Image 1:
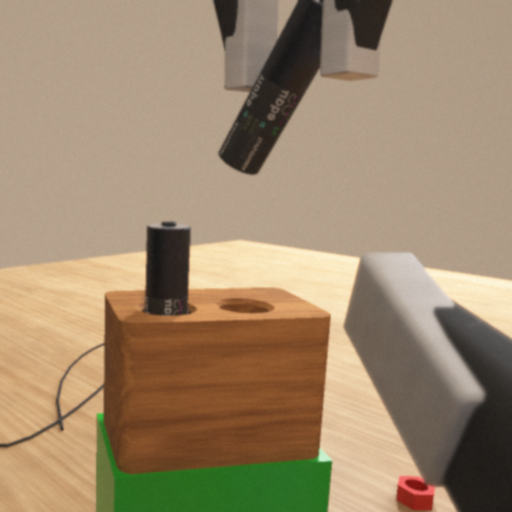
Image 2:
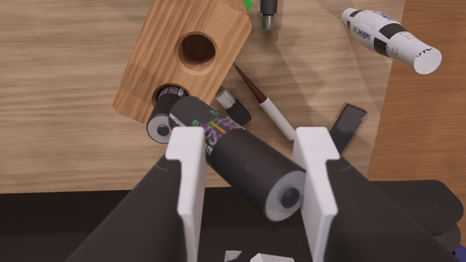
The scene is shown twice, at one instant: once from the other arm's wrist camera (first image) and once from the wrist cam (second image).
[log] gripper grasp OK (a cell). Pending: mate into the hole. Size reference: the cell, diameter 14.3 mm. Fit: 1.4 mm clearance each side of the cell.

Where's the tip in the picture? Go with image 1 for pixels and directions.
(238, 162)

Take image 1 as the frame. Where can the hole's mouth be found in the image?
(243, 305)

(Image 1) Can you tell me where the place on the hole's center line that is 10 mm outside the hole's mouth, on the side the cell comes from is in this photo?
(245, 276)

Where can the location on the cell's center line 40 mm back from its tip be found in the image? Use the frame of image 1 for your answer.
(306, 40)

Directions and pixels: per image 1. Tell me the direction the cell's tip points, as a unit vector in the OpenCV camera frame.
[-0.36, 0.75, 0.55]

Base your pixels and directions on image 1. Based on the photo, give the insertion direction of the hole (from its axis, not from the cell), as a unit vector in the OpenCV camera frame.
[-0.02, 0.98, 0.17]

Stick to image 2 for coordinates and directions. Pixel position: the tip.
(187, 115)

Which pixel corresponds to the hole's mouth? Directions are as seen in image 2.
(196, 54)

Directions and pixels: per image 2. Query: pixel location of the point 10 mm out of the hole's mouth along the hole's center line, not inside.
(194, 60)

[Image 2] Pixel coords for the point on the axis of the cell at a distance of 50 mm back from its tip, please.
(288, 196)

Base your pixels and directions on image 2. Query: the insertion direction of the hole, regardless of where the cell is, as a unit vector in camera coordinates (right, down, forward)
[-0.02, -0.49, 0.87]

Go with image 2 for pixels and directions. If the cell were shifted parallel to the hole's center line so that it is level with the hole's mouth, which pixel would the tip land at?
(198, 69)

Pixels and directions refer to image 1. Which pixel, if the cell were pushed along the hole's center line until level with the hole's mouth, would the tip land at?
(230, 308)

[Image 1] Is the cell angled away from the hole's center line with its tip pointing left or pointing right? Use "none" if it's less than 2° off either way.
Left

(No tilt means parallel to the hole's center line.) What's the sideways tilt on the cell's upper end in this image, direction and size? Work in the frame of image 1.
Right, 25°

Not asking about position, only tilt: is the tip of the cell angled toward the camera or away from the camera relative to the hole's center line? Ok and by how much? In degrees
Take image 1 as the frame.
Away, 22°

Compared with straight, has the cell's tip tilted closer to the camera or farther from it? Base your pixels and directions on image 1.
Farther from the camera.

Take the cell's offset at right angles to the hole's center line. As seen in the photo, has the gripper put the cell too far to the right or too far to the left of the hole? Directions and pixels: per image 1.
It has put it too far to the left.

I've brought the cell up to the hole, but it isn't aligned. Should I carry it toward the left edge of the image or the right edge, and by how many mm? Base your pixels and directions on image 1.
The right edge, 4.4 mm

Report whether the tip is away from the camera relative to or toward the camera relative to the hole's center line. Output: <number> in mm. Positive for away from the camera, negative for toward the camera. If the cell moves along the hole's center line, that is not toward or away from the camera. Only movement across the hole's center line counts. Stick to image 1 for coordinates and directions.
-5.7

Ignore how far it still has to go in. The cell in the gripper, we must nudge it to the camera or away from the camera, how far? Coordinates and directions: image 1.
Away from the camera, 5.7 mm.

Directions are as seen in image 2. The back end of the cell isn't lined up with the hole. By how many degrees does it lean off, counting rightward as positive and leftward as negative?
+31°

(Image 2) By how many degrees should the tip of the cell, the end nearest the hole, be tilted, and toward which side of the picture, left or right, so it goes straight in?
31° to the right

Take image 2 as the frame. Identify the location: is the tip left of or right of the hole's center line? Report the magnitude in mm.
Right, 2.3 mm

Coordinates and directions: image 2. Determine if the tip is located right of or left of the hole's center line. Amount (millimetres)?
Right, 2.3 mm
